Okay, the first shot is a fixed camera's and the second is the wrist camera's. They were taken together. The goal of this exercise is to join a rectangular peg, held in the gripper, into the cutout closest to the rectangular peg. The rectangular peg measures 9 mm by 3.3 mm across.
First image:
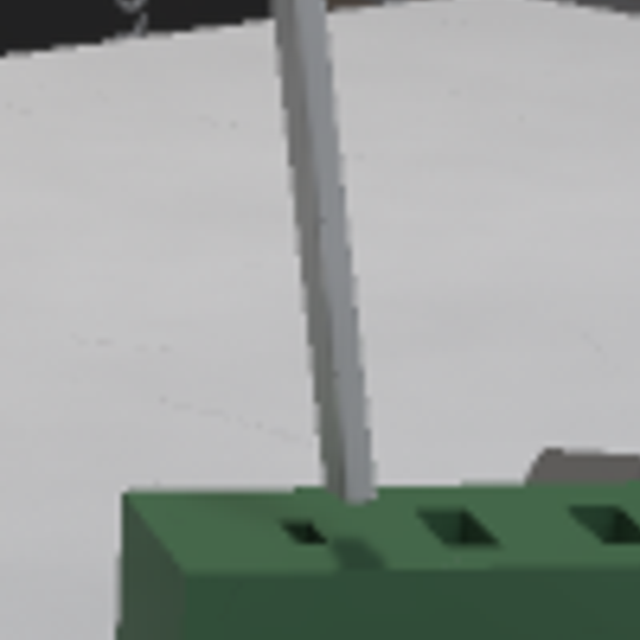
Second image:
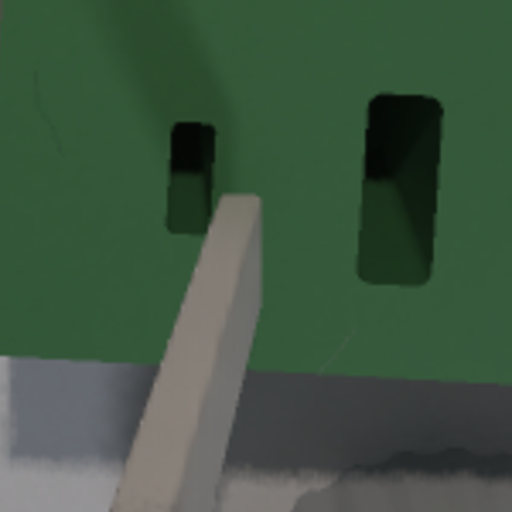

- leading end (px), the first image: [350, 494]
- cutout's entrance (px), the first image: [303, 531]
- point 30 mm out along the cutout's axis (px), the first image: [319, 249]
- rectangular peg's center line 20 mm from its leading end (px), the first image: [330, 306]
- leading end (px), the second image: [240, 251]
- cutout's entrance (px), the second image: [190, 178]
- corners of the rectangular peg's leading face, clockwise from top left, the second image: [219, 193], [262, 195], [261, 310], [218, 308]
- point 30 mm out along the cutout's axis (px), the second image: [206, 336]
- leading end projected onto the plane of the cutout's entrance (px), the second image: [236, 228]
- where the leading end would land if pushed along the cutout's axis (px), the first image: [347, 540]
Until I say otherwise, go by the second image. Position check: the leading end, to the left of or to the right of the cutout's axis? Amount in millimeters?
3.1 mm right
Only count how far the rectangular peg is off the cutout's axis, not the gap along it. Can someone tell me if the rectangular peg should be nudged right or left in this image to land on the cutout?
It should be nudged left.
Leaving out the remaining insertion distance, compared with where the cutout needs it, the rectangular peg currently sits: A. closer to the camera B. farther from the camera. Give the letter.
B
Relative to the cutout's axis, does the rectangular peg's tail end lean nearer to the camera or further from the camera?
nearer
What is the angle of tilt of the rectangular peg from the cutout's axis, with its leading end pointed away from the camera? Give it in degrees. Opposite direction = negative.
5
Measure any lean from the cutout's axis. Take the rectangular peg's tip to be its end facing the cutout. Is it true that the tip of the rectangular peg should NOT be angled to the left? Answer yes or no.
no
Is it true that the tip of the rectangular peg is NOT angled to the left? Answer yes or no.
yes
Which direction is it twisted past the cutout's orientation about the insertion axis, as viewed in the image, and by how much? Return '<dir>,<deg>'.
counterclockwise,3
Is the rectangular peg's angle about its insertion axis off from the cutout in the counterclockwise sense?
Yes.
